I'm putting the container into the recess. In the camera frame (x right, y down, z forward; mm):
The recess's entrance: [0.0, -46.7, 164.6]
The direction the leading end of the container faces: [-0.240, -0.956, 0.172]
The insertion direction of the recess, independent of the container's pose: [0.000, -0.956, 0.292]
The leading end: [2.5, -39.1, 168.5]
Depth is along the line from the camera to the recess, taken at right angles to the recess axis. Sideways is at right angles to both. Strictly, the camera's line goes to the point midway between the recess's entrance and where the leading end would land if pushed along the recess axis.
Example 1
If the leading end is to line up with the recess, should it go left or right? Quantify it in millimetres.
2 mm left

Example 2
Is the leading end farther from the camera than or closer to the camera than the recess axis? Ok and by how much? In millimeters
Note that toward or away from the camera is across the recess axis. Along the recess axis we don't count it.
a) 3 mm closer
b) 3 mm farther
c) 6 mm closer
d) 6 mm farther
d

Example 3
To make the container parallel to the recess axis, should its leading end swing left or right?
Right

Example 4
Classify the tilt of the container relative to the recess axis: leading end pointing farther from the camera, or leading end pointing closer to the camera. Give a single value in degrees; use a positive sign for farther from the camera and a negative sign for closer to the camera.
-7
